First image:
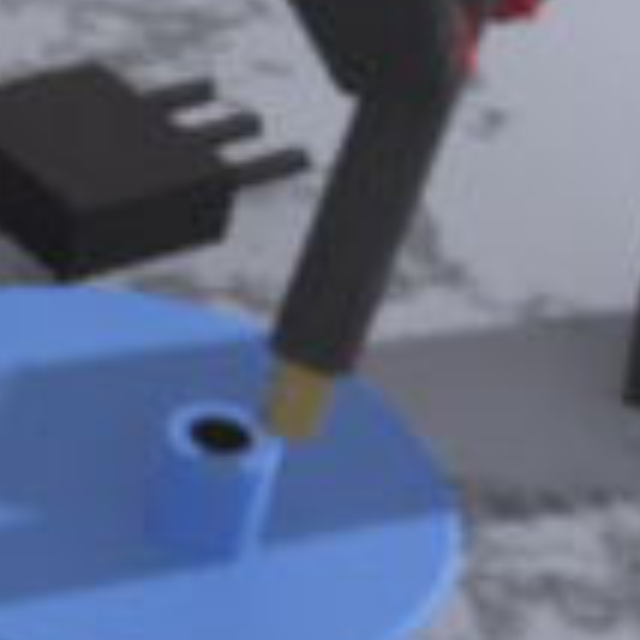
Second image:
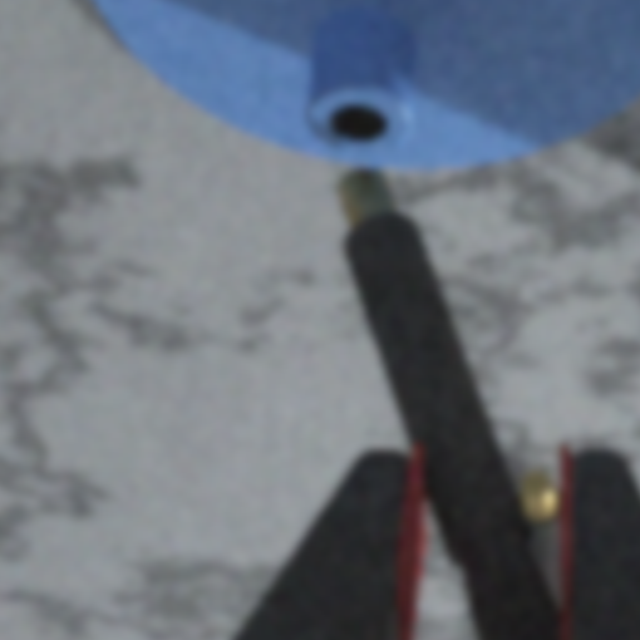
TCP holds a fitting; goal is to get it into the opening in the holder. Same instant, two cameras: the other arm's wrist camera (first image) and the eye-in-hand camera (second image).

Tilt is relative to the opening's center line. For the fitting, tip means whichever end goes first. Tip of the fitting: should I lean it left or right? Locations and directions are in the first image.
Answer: Right.
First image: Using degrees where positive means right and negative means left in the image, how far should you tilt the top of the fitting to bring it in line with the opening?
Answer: -7°
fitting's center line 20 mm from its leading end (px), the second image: (419, 346)
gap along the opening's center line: 3 mm
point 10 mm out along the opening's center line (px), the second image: (351, 205)
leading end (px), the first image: (282, 431)
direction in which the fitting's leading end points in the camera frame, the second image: [-0.33, -0.82, 0.47]
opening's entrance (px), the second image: (358, 123)
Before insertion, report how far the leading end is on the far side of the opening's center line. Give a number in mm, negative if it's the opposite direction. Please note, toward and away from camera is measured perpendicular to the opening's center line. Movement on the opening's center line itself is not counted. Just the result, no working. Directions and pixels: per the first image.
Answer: -2
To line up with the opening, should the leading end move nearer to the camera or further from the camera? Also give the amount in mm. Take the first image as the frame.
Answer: further, 2 mm
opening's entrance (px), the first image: (220, 435)
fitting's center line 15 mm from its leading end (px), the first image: (342, 272)
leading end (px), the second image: (361, 183)
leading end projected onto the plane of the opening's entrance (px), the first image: (275, 461)
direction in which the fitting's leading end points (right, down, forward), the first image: [-0.29, 0.91, 0.29]
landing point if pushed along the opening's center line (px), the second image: (363, 158)
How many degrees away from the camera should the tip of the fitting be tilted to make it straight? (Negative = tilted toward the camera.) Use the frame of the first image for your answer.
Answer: 18°
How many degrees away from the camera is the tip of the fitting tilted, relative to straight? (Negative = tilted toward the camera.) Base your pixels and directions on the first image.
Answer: -18°
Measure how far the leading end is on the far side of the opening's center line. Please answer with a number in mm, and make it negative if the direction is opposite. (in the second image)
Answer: 5
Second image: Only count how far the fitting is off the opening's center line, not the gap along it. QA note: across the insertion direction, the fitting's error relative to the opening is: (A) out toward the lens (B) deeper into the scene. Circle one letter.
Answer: B
